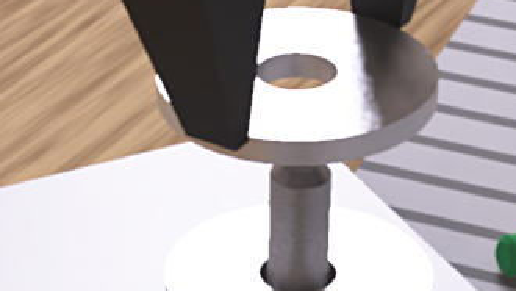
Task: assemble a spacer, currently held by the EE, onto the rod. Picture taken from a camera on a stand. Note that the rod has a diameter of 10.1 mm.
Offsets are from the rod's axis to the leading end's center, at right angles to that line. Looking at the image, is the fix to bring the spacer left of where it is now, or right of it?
The fix is to bring it right.
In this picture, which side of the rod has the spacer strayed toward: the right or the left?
It has strayed toward the left.
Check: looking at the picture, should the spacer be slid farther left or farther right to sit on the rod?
Farther right
